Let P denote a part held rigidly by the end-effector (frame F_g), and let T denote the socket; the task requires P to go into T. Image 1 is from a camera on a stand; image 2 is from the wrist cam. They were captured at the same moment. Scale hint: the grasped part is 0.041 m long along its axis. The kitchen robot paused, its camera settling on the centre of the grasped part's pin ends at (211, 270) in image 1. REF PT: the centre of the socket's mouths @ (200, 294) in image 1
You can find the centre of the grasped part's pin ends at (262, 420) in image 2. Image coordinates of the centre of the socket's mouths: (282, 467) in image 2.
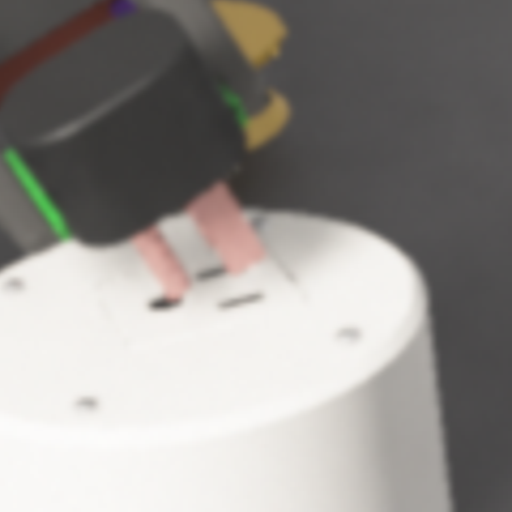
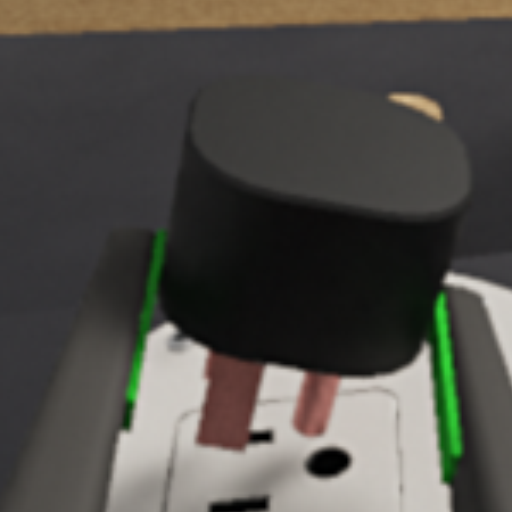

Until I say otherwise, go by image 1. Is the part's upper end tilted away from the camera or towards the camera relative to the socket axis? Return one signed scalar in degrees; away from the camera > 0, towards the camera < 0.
-5
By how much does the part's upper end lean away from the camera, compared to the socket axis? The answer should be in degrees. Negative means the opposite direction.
-5
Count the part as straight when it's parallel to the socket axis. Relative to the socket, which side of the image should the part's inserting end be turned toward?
Left
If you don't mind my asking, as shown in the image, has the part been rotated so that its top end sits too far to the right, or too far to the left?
Its top end sits 21° too far to the left.
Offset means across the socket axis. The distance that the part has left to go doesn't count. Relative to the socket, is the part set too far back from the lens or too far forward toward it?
Too far forward toward the lens, 2.9 mm.
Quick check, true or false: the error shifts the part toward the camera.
True
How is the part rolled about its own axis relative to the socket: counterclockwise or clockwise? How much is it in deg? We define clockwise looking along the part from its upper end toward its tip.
counterclockwise, 1°
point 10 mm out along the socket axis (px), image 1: (192, 238)
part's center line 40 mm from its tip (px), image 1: (92, 77)
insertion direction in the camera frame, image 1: [0.08, 0.95, 0.31]
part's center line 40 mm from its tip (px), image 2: (330, 147)
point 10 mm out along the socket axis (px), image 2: (267, 406)
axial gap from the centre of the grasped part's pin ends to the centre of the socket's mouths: 5.2 mm
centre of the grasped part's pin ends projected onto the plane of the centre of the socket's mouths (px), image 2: (270, 451)
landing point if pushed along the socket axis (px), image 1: (215, 299)
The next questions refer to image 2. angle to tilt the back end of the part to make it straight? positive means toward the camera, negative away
-4°
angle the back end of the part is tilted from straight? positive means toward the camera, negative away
+4°
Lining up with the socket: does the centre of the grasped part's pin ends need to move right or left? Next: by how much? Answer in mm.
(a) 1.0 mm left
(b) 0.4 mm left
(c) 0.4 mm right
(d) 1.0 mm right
d
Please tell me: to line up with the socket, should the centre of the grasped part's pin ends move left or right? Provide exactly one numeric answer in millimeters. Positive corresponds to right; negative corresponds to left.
+1.0
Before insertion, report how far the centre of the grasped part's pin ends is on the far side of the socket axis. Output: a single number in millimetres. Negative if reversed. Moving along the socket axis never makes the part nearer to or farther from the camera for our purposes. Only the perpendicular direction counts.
+3.6
